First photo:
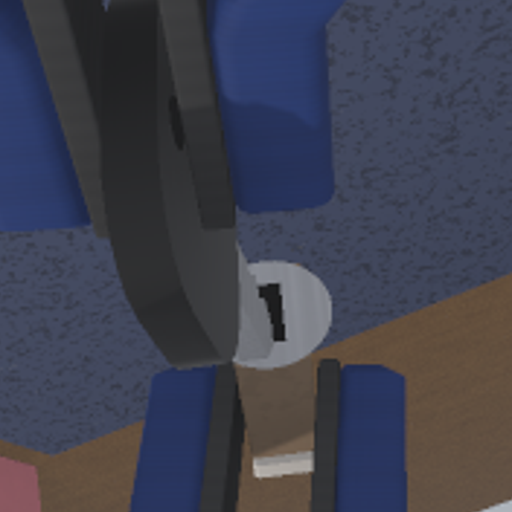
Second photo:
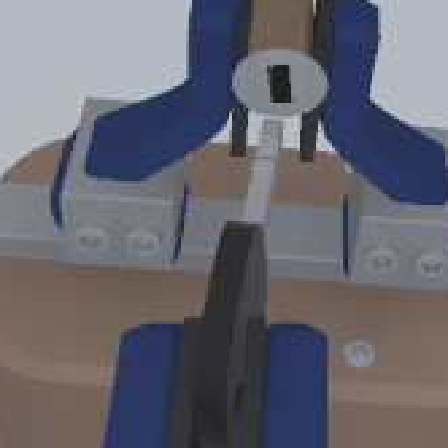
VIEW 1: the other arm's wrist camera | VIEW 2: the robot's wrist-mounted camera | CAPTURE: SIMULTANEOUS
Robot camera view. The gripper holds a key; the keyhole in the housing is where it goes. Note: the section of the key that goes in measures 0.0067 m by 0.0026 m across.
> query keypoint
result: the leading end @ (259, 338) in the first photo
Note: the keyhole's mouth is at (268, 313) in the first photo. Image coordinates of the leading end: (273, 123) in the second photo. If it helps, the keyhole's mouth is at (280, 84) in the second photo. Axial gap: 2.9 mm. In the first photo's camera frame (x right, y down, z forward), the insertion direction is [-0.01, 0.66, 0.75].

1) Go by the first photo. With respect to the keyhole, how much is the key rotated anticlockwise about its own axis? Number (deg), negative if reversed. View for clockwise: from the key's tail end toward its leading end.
-2.4

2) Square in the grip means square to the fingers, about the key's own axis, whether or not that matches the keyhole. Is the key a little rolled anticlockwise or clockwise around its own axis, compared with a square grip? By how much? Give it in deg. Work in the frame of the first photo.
0.5 deg anticlockwise

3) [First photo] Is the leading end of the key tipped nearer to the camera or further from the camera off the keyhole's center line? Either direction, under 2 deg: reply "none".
further

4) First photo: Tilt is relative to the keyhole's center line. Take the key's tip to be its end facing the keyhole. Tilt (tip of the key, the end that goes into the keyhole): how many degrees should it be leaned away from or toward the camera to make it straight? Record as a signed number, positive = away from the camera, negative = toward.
-8.8°

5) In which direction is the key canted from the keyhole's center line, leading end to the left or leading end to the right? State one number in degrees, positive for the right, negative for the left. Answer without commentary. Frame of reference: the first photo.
7.4

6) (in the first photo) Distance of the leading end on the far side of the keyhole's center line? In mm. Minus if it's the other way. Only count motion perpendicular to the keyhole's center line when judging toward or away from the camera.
-4.5
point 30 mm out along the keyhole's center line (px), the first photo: (240, 107)
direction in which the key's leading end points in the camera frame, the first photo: [0.09, 0.51, 0.85]
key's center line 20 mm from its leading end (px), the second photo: (248, 256)
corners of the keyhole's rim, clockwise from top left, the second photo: (267, 65), (289, 64), (292, 102), (271, 102)
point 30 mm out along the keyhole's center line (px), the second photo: (269, 268)
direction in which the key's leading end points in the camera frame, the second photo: [0.11, -0.81, 0.57]
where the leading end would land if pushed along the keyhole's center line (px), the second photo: (274, 108)
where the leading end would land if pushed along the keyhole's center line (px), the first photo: (261, 353)
